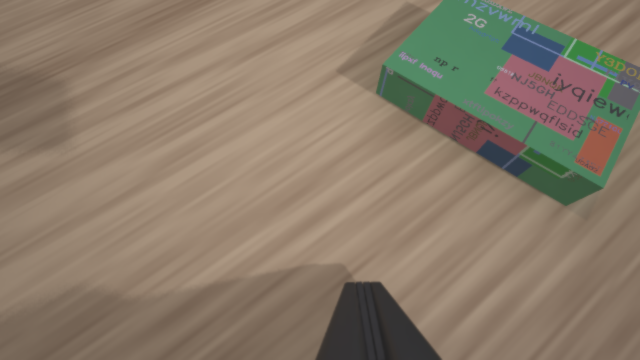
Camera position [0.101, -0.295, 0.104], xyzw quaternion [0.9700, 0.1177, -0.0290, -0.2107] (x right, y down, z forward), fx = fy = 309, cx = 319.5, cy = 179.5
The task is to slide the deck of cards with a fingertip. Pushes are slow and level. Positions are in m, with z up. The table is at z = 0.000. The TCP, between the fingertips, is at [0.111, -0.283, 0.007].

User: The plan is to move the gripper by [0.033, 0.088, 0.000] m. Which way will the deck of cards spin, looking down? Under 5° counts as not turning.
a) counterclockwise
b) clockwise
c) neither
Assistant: b
